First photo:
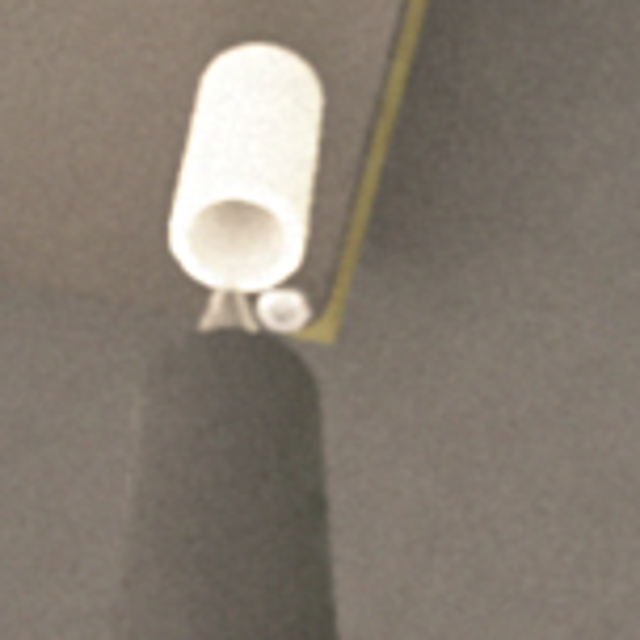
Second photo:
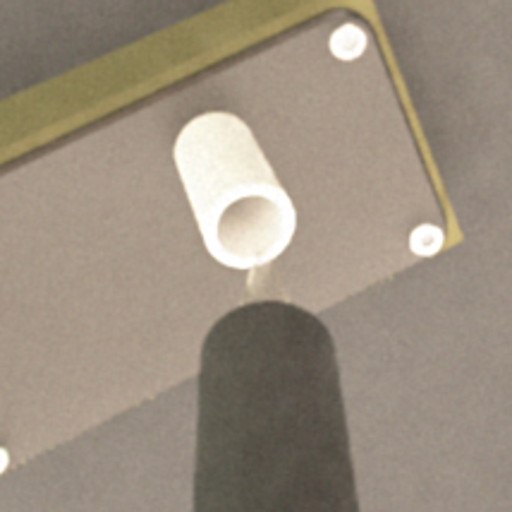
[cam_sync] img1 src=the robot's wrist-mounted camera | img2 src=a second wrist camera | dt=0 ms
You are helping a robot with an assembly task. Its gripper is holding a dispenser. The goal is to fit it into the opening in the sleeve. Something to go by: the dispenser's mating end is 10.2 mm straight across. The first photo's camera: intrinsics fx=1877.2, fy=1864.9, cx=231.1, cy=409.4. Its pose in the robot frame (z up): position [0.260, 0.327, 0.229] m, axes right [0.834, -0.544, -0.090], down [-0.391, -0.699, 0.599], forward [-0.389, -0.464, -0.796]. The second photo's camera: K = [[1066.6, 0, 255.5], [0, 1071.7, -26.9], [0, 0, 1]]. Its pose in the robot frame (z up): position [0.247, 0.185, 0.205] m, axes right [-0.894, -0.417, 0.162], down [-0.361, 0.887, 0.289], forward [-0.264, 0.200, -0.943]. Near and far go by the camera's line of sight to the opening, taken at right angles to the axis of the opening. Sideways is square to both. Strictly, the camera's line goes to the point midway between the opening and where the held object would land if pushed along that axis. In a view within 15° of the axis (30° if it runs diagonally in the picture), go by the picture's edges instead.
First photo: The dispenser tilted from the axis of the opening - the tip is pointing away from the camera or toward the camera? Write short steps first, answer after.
If it were straight, the dispenser would be seen about 38° from end-on
It's seen about 27° from end-on
Its tail end leans 38 - 27 = 11° toward the camera, so its tip points away from the camera
Answer: Away
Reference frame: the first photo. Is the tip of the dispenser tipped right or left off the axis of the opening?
Left
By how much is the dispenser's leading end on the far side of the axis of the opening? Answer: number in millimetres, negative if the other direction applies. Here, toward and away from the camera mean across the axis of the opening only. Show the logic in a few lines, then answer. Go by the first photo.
The first photo: tip at [228, 288], opening at [237, 239]
The second photo: tip at [263, 255], opening at [250, 226]
Let g be the gap along the axis, d the offset away from the first photo's camera, and s the offset to the right in the first photo
s ≈ 0.0 mm
In the first photo it looks 4.9 mm out along the axis: 0.59 g + 0.81 d = 4.9
In the second photo it looks -0.1 mm across the axis (right is positive): 1.0 d - 0.03 s = -0.1
Solving: g = 8.4 mm, d = -0.1 mm
Answer: -0.1
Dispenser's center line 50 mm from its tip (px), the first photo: [225, 582]
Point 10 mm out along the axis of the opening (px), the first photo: [227, 298]
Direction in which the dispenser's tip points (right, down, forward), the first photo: [0.00, -0.51, 0.86]
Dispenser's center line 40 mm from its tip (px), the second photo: [273, 458]
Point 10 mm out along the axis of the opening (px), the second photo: [266, 261]
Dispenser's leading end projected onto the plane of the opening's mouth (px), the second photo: [249, 226]
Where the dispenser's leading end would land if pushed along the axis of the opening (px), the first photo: [237, 239]
